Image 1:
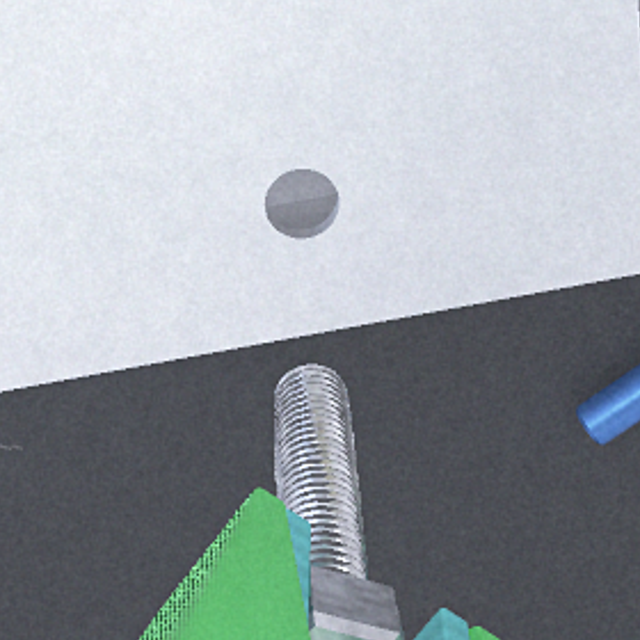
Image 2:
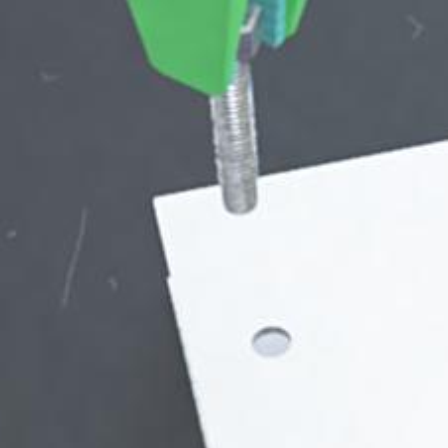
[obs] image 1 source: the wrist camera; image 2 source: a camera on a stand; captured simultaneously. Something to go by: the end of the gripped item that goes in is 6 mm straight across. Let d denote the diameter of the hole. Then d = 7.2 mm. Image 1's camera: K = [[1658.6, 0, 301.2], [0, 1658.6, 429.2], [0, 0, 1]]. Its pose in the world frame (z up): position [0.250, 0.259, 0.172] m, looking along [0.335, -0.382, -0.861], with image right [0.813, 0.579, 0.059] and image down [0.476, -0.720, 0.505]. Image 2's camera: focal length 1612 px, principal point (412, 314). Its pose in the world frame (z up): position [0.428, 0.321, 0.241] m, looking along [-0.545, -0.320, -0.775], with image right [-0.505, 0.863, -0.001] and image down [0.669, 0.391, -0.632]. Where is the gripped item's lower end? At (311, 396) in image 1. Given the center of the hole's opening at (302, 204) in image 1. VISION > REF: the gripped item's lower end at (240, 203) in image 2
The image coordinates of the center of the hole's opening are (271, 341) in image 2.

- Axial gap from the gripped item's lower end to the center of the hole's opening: 0.0333 m
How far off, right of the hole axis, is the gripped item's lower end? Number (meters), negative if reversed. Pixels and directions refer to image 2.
-0.0024
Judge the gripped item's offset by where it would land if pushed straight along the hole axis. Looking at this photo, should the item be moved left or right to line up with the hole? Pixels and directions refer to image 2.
It should be moved right.
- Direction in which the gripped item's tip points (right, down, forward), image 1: [-0.03, -0.49, 0.87]
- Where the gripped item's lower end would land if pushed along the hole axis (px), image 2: (256, 337)
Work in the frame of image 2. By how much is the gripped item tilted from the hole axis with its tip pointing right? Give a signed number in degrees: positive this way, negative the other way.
-1
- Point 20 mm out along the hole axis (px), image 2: (263, 264)
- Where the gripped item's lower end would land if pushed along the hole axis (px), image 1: (289, 228)
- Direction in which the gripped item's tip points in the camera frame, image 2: [-0.02, 0.66, 0.75]
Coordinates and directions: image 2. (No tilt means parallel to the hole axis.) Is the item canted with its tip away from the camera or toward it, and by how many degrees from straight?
Tip toward the camera, 2°
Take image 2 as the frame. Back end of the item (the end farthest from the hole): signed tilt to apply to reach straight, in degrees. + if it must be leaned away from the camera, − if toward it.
-2°
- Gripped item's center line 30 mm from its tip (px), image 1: (326, 617)
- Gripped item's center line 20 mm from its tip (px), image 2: (232, 105)
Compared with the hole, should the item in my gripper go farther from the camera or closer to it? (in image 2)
It should go closer to the camera.
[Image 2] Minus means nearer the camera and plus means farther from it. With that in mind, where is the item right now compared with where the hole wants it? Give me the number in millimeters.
+1.4 mm
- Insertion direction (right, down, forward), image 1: [-0.06, -0.50, 0.86]
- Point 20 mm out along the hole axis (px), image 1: (315, 294)
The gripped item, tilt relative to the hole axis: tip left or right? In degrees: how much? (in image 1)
Right, 2°
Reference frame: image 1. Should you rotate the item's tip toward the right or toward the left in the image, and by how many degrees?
Toward the left, 2°
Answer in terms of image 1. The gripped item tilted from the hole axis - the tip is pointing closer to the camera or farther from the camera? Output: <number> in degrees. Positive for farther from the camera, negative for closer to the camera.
1
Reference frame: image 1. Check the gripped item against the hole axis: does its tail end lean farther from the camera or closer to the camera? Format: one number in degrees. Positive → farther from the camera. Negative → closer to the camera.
-1
